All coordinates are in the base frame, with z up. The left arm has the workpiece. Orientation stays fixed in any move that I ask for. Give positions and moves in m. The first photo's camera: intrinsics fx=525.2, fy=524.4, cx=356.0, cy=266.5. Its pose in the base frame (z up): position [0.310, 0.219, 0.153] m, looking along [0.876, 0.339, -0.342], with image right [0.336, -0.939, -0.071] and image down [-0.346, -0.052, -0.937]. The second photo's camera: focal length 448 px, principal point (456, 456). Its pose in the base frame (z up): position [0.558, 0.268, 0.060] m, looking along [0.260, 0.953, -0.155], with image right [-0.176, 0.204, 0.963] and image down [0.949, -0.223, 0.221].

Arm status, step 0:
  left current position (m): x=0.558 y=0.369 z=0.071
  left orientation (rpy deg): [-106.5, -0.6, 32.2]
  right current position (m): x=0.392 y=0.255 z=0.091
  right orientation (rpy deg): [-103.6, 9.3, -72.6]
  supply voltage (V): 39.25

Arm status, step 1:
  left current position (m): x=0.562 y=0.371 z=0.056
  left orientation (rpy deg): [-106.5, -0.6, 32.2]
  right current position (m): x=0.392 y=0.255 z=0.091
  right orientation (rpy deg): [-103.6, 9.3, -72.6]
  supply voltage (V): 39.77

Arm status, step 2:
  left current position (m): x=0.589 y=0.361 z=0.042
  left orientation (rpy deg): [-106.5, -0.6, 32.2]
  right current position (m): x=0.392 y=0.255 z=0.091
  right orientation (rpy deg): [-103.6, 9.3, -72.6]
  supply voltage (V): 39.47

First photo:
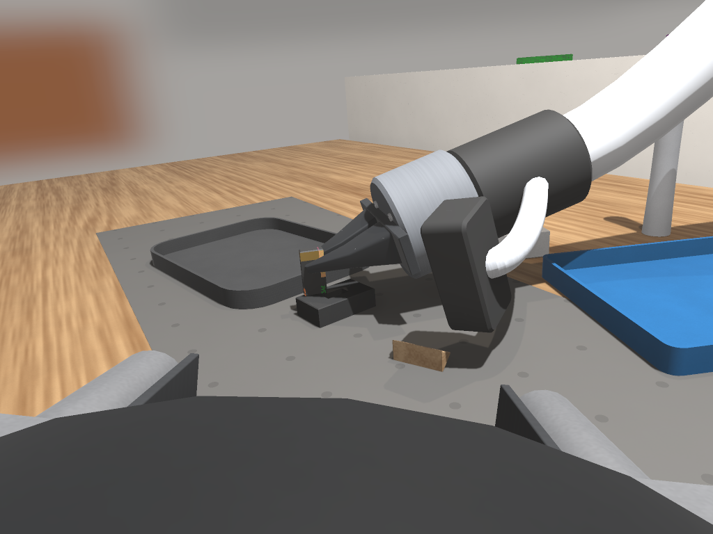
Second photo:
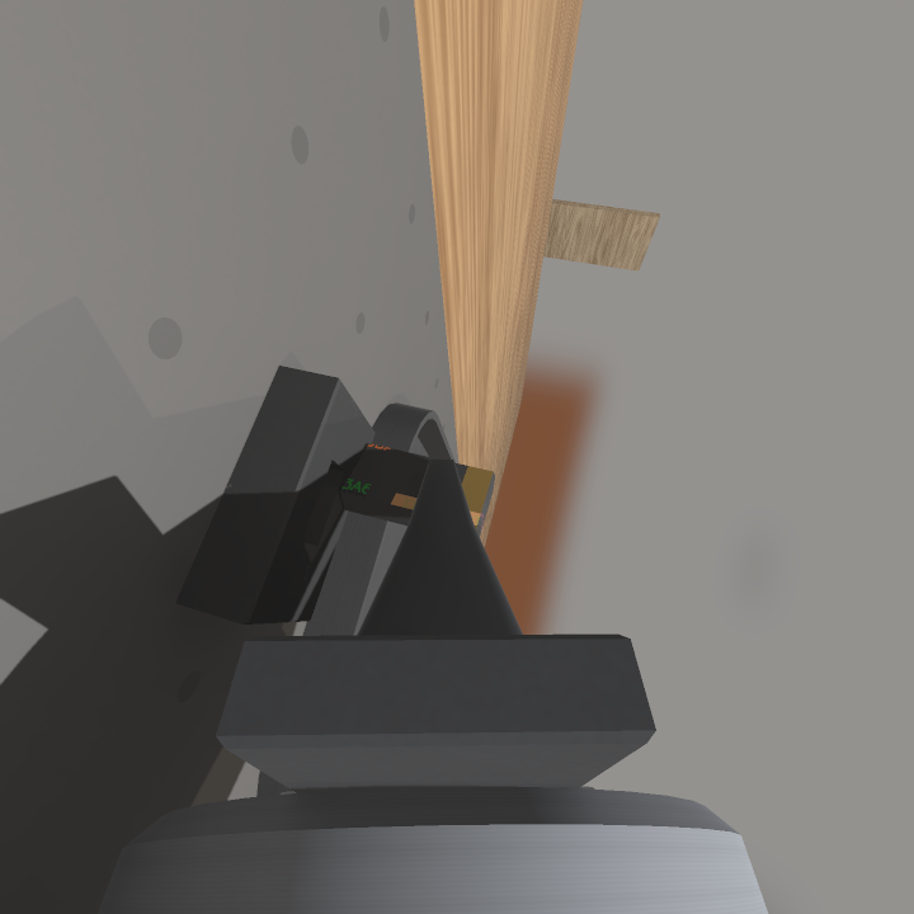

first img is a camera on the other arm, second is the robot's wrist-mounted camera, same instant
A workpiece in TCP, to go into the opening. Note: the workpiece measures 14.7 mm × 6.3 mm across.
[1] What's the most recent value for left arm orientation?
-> [-106.5, -0.6, 32.2]
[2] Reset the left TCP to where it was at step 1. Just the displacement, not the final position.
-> x=-0.027 y=0.010 z=0.014
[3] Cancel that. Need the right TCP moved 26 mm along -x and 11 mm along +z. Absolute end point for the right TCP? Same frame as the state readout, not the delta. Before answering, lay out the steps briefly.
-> Now at x=0.392 y=0.255 z=0.091
Move by x=-0.026 y=0.000 z=0.011
x: 0.392 - 0.026 = 0.366
y: 0.255 + 0.000 = 0.255
z: 0.091 + 0.011 = 0.102
Answer: x=0.366 y=0.255 z=0.102
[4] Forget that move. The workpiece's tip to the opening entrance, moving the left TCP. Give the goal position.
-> x=0.591 y=0.348 z=0.042
